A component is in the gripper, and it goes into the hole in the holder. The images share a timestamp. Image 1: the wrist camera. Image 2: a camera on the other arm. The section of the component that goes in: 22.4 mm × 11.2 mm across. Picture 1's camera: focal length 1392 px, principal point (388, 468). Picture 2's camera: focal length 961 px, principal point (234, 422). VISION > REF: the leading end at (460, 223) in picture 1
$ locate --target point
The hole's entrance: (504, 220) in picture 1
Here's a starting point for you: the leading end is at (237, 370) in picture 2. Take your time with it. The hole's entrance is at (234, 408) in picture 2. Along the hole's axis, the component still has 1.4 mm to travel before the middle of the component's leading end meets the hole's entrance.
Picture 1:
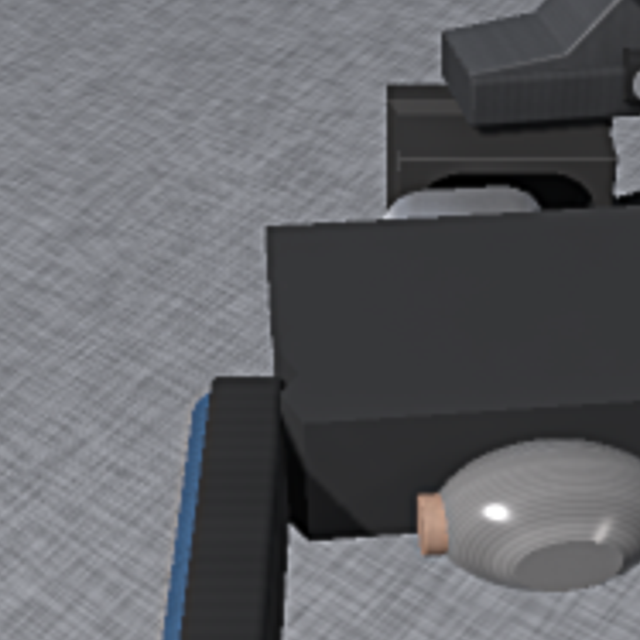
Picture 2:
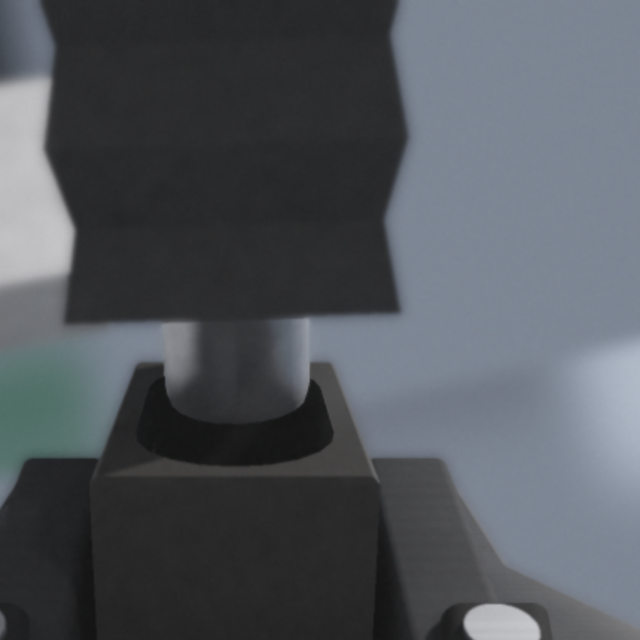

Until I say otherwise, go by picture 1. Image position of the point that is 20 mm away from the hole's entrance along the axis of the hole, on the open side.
(515, 292)
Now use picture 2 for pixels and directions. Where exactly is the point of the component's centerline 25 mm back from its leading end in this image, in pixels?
(226, 50)
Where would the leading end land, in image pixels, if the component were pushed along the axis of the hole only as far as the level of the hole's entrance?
(237, 386)
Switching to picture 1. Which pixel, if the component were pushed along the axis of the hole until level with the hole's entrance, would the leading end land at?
(460, 218)
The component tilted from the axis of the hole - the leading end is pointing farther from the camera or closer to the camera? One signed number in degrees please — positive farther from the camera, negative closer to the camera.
-3
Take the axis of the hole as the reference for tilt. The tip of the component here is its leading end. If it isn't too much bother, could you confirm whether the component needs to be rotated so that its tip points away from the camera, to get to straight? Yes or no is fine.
Yes
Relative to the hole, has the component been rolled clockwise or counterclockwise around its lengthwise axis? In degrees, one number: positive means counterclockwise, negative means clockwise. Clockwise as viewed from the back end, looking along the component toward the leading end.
0
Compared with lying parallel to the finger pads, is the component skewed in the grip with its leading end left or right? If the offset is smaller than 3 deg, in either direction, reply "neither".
left
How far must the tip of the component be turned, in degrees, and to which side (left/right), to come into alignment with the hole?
6 degrees, right
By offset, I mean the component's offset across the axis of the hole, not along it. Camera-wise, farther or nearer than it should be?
Nearer
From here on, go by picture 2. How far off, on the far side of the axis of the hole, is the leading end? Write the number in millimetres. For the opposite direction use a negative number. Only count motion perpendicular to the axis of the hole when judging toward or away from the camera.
6.1
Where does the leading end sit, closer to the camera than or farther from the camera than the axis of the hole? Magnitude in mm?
farther, 6.1 mm
